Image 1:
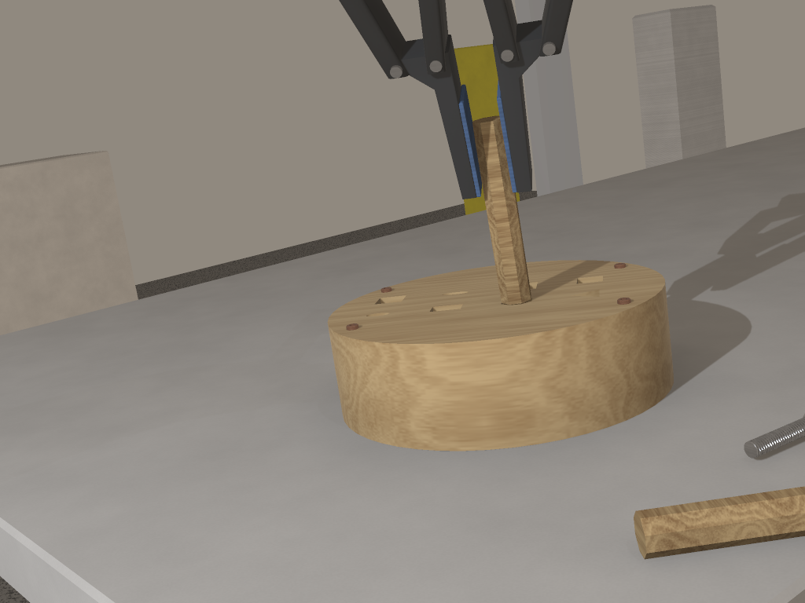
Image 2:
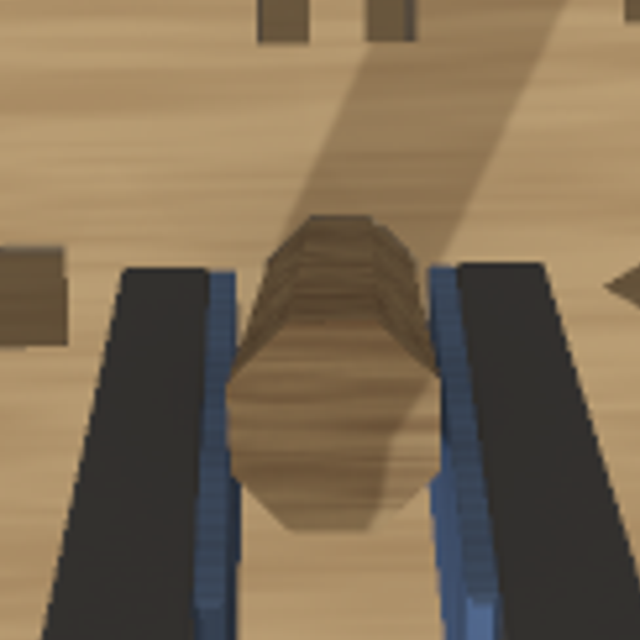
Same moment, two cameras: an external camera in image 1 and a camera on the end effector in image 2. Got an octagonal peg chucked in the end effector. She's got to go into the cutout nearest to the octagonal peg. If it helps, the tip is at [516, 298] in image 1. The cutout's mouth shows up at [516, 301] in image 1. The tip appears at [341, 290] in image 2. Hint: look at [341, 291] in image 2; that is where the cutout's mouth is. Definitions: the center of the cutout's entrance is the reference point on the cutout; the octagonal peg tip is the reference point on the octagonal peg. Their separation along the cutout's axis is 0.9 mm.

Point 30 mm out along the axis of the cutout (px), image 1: [508, 231]
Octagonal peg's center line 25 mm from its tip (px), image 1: [507, 242]
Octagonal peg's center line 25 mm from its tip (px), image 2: [339, 324]
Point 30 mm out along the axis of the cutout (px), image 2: [347, 286]
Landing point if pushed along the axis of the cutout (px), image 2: [340, 290]
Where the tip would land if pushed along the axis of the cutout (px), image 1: [516, 301]

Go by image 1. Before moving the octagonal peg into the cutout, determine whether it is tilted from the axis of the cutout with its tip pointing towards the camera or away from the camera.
Away

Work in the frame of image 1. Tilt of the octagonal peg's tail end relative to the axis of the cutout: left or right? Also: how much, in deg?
Left, 1.9 degrees

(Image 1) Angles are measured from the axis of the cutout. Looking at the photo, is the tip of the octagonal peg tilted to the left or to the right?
To the right.

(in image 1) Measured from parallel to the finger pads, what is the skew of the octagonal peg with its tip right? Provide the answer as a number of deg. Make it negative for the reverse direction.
1.2
